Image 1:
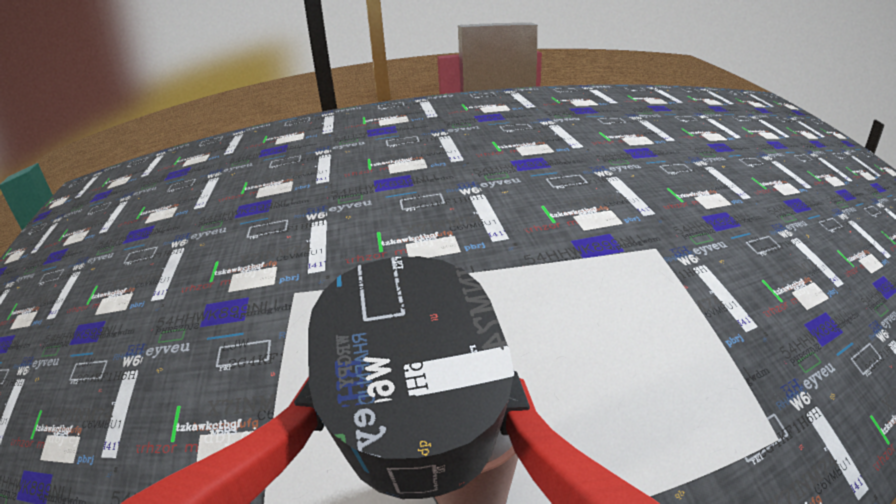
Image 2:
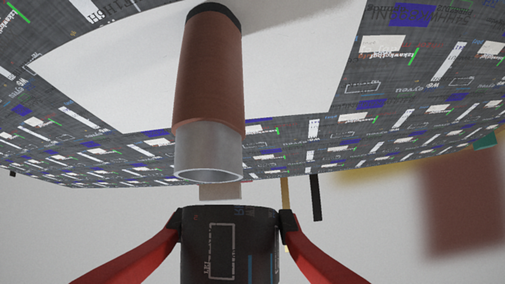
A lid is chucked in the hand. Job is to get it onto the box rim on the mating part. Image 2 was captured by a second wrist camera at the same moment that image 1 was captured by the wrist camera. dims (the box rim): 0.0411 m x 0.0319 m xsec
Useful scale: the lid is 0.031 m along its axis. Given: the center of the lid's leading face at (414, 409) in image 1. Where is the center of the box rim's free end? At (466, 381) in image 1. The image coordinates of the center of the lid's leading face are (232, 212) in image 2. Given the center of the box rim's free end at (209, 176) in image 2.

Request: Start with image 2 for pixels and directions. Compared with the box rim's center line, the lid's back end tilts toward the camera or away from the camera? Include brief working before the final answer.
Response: Leading end at (232, 212)
30 mm back along its center line: (232, 279)
If it were straight, that would be at (236, 278)
The difference has a component of 1.0 px toward the camera
At about 0.54 px/mm, that's 1.0 / 0.54 = 1.9 mm
Its back end leans asin(1.9 / 30) = 4° that way, so its leading end points away from the camera
=> toward
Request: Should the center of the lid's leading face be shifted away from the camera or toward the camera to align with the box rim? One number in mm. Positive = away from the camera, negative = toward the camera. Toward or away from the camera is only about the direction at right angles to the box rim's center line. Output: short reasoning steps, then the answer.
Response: Image 2: leading end at (232, 212), box rim at (209, 176)
Image 1: leading end at (414, 409), box rim at (466, 381)
Let g be the gap along the axis, d the offset away from image 2's camera, and s the offset to the right in image 2
s ≈ 11.1 mm
In image 2 it looks 15.8 mm out along the axis: 0.98 g + 0.2 d - 0.01 s = 15.8
In image 1 it looks -7.3 mm out along the axis: 0.55 g + 0.83 d + 0.09 s = -7.3
Solving: g = 21.1 mm, d = -24.0 mm
=> 24.0
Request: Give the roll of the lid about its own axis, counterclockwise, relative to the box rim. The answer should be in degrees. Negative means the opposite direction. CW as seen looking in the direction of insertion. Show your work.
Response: Across its leading end, its midline runs from (193, 211) to (277, 211)
Matched to the box rim, that would run from (199, 213) to (273, 209)
So it's rolled about 16° clockwise
=> -16
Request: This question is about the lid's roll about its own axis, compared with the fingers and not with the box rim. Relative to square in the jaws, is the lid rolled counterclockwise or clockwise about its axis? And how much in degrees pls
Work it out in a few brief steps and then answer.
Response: Across its leading end, its midline runs from (193, 211) to (277, 211)
Square in the fingers, that would run from (190, 210) to (276, 212)
So it's rolled about 12° counterclockwise
=> counterclockwise, 12°
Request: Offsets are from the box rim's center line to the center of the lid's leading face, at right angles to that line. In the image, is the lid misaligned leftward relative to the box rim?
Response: No
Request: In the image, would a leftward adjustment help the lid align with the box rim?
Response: Yes
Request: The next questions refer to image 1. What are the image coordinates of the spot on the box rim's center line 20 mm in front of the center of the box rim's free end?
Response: (465, 344)
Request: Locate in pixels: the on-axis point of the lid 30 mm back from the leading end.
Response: (405, 345)
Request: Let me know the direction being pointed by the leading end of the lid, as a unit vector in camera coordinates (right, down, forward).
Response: [0.00, 0.73, 0.68]
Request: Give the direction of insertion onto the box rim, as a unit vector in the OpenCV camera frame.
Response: [0.05, 0.78, 0.63]
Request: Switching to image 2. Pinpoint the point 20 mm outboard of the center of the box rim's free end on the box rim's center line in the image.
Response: (210, 212)
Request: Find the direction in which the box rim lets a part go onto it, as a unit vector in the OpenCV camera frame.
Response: [-0.05, -0.94, 0.33]
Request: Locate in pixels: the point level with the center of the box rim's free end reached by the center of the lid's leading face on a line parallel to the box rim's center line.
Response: (231, 166)
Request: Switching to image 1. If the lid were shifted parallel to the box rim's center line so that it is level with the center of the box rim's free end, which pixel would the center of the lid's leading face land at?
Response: (421, 442)
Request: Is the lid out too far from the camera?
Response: No
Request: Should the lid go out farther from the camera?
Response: Yes
